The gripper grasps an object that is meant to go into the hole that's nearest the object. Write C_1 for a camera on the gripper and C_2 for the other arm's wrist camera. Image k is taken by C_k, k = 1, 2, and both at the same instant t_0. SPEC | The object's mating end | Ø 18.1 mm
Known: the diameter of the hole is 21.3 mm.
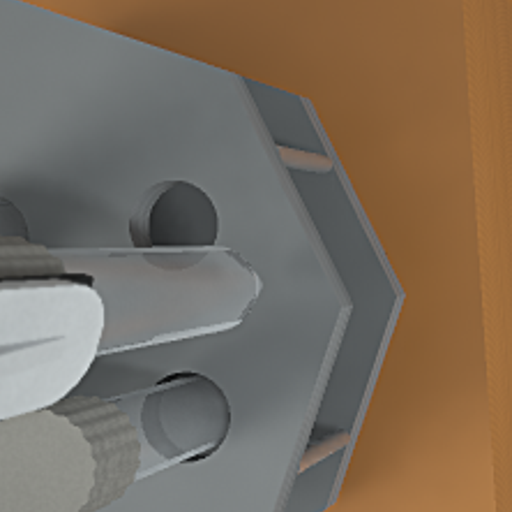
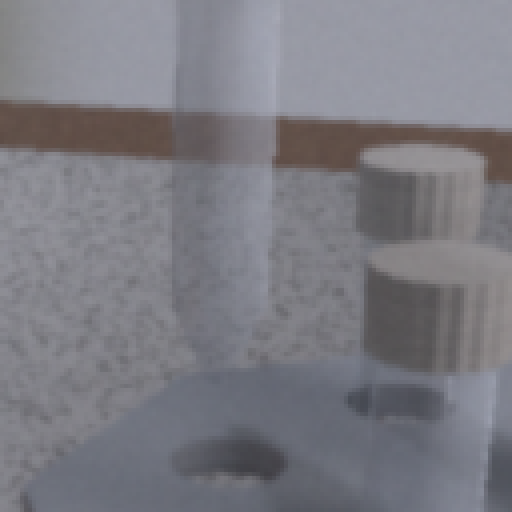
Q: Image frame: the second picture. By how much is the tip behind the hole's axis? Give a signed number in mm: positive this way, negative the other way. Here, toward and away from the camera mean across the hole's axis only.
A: 25.5

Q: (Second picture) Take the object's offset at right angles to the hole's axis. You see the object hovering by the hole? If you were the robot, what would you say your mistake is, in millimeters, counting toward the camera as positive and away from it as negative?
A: -25.5 mm

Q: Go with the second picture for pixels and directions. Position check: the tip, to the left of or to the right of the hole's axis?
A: Left

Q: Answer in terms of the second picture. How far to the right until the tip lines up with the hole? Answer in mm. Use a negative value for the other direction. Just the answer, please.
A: 2.8

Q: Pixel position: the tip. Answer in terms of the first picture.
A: (252, 284)

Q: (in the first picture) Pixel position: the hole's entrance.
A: (173, 225)

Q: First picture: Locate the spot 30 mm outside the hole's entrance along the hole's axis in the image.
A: (88, 223)

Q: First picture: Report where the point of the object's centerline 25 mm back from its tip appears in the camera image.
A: (190, 291)

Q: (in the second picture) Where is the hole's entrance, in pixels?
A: (228, 461)

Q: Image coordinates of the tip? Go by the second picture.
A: (216, 379)

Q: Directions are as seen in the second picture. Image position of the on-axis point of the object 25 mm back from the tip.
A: (220, 256)

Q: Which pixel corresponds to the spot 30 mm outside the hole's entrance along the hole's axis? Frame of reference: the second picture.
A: (233, 304)

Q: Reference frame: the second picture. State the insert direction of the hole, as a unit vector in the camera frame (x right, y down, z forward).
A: [0.02, 0.91, 0.42]

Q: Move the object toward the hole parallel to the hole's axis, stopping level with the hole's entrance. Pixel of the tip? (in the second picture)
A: (215, 407)

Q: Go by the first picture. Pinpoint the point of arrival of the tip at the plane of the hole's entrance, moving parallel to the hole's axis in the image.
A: (264, 283)

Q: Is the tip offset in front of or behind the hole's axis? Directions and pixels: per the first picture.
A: In front

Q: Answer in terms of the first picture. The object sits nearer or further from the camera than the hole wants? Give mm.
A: Nearer, 21.2 mm.
